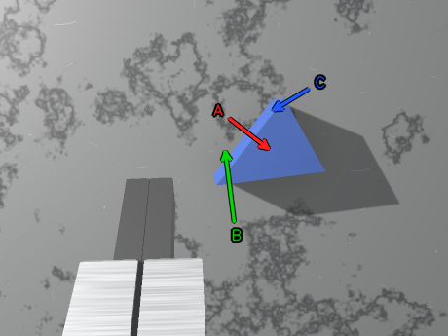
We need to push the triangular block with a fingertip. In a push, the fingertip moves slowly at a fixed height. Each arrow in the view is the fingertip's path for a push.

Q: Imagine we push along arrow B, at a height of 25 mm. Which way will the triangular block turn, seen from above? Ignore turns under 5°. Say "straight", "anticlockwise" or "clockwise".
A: clockwise
